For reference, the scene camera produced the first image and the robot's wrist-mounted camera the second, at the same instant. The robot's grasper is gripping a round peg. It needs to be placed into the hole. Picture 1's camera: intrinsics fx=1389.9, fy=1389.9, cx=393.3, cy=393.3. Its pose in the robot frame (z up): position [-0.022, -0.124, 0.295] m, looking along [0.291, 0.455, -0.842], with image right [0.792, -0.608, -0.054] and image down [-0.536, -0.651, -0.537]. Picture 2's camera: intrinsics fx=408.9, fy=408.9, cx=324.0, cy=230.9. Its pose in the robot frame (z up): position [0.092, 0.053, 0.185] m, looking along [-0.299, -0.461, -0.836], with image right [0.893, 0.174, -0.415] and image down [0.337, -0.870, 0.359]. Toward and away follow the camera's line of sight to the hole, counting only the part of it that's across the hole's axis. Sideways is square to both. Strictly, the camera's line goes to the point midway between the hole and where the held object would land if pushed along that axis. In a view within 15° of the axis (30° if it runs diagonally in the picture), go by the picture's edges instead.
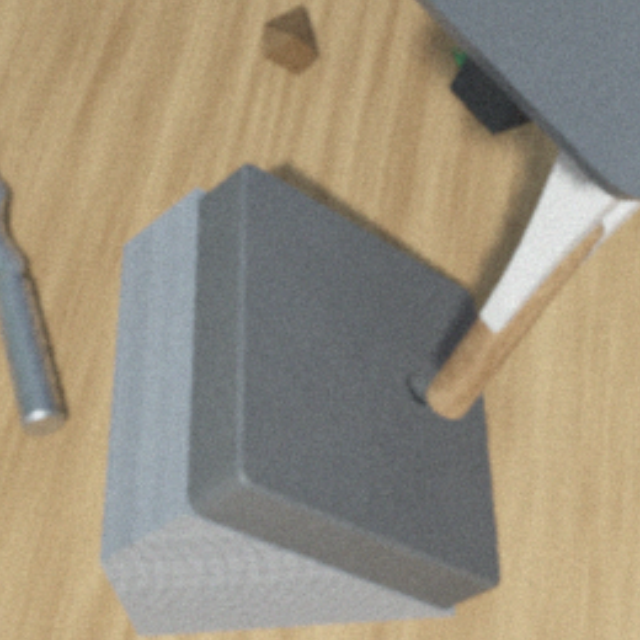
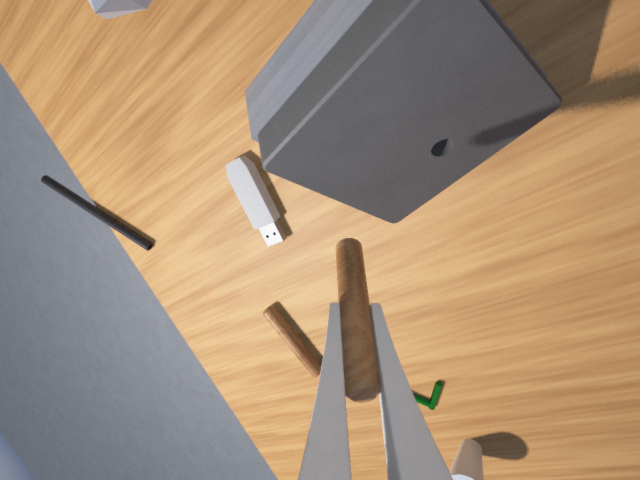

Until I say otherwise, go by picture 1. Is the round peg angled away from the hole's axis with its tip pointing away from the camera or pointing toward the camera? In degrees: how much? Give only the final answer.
Away, 11°
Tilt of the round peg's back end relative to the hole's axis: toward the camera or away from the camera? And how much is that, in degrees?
Toward, 11°
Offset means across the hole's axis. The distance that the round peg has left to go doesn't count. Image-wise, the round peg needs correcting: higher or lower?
Higher
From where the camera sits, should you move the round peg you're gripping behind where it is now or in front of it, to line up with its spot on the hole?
Behind
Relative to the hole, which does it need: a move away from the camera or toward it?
away
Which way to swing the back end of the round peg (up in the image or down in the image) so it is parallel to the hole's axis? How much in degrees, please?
Down, 18°
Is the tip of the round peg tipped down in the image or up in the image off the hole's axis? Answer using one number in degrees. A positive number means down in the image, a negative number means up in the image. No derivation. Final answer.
18
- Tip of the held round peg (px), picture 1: (443, 403)
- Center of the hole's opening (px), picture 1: (420, 387)
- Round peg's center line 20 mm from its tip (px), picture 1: (493, 337)
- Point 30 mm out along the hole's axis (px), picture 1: (519, 330)
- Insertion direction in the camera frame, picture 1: [-0.71, 0.41, 0.58]
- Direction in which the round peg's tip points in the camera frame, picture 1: [-0.42, 0.60, 0.68]
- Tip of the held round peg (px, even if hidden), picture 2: (348, 245)
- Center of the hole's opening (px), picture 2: (442, 147)
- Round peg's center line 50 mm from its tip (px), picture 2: (361, 386)
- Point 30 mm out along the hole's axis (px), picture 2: (474, 211)
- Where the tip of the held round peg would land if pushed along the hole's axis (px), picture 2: (328, 172)
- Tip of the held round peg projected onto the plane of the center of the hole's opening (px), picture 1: (328, 468)
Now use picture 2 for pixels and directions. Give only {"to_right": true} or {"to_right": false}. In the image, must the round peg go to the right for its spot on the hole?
{"to_right": true}
